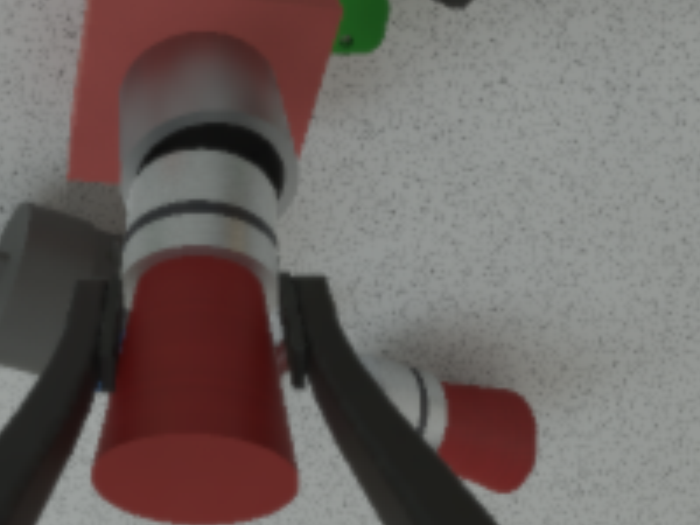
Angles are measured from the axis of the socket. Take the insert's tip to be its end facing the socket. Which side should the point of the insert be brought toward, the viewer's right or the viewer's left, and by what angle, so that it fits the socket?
The viewer's left, 7°

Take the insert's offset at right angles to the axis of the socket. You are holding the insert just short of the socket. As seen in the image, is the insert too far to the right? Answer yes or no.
No

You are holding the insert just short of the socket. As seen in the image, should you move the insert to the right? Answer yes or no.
Yes

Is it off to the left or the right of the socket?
left

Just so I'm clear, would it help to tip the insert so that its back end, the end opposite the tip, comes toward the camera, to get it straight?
Yes
